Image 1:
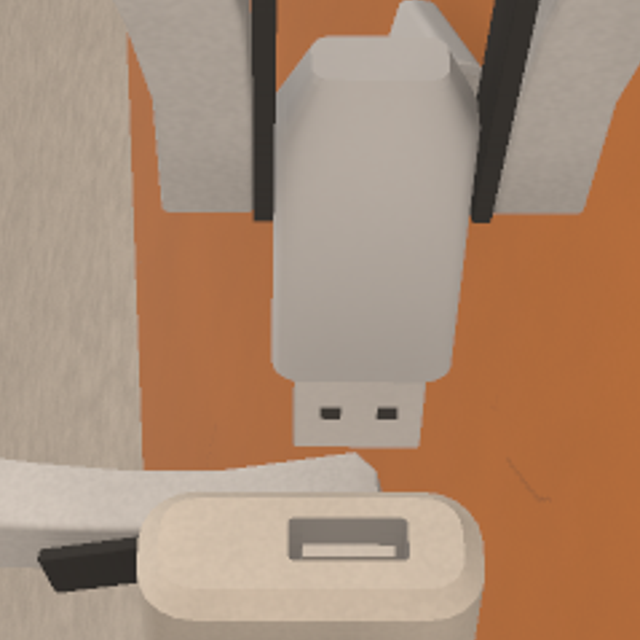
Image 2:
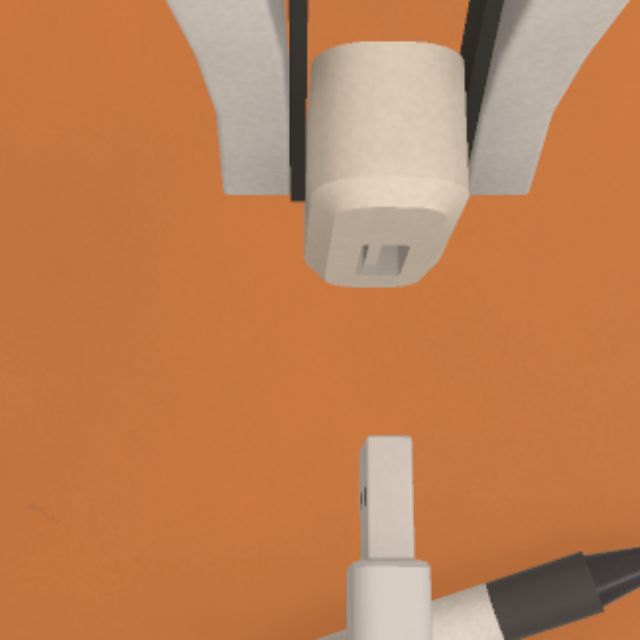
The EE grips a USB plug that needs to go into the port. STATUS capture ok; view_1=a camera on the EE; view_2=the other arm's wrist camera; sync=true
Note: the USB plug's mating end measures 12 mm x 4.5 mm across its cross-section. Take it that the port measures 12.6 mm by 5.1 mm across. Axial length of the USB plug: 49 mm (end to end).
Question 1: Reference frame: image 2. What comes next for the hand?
It's lined up and straight, so push it straight in.
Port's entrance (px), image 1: (348, 539)
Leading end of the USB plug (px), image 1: (355, 429)
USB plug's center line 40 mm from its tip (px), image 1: (375, 137)
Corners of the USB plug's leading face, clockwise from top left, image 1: (293, 409), (416, 410), (419, 448), (293, 448)
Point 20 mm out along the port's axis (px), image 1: (356, 425)
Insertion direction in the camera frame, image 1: [-0.01, 0.70, 0.72]
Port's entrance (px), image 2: (381, 260)
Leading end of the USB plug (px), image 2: (384, 442)
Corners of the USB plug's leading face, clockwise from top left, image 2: (366, 434), (412, 435), (400, 450), (358, 449)
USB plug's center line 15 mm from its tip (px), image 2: (387, 595)
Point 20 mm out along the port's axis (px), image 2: (384, 449)
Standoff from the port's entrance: 19.4 mm
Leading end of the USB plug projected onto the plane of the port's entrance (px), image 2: (381, 260)
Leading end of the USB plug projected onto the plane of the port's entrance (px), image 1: (348, 539)
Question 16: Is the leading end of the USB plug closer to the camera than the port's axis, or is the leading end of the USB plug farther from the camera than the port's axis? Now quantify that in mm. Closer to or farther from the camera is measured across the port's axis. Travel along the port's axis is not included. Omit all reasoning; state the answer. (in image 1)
0.0 mm
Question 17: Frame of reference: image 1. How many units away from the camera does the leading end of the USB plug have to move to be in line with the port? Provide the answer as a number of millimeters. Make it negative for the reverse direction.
0.0
